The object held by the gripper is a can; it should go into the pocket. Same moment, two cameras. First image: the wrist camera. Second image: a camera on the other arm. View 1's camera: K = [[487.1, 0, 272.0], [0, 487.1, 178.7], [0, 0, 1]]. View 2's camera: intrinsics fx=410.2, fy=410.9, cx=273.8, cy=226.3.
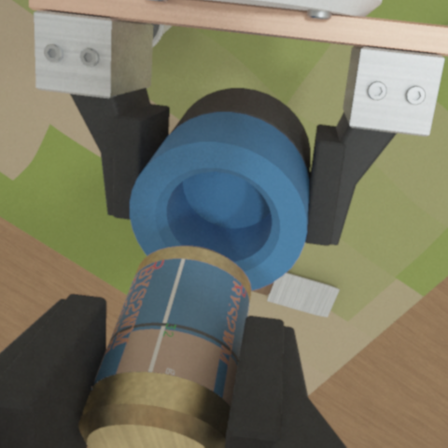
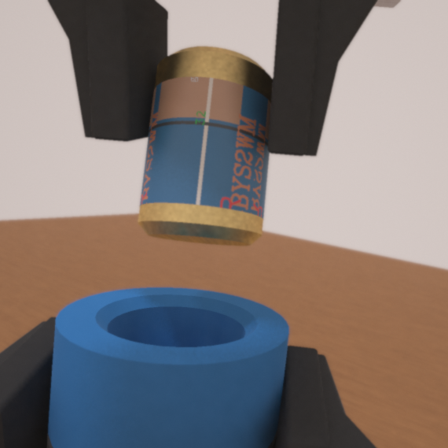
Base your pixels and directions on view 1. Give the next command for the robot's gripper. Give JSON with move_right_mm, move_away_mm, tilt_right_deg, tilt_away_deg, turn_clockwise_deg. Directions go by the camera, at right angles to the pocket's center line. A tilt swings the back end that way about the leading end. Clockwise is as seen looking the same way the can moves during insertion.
{"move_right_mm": 0.4, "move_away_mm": -4.8, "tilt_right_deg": -4, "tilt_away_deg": -11, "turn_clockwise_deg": 0}
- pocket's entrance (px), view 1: (217, 224)
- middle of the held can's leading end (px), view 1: (196, 278)
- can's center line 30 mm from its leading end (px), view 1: (157, 428)
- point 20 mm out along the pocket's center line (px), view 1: (196, 282)
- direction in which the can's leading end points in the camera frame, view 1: [0.08, -0.64, 0.77]
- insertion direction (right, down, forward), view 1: [0.09, -0.47, 0.88]
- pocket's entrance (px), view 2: (179, 316)
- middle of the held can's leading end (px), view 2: (200, 240)
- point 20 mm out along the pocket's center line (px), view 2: (190, 207)
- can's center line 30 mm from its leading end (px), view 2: (216, 90)
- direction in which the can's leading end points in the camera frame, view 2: [-0.09, 0.99, -0.11]
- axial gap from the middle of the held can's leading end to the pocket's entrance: 13.6 mm
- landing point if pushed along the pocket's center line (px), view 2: (193, 309)
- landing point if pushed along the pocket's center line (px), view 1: (209, 239)
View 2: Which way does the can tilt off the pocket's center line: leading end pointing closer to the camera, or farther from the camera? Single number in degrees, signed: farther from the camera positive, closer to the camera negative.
-12
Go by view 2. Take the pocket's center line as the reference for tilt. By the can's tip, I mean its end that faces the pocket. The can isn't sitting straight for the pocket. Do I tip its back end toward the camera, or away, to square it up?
Toward
